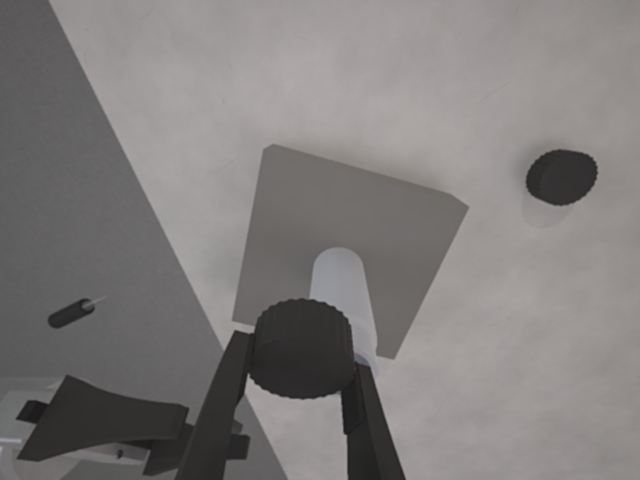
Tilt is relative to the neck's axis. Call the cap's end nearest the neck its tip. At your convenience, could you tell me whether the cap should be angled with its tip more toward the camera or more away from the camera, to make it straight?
Away
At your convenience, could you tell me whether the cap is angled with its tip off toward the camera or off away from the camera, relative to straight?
Toward
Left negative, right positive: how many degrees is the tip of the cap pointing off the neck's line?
-1.9°
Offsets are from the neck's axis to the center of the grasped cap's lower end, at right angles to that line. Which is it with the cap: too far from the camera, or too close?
Too close to the camera, 31 mm.
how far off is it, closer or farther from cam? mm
closer, 31 mm
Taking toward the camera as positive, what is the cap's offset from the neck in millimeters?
31 mm
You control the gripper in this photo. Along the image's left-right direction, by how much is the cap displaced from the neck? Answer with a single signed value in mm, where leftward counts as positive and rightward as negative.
+18 mm
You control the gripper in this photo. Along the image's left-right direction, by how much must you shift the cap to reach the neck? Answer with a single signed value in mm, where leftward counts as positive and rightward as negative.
-18 mm
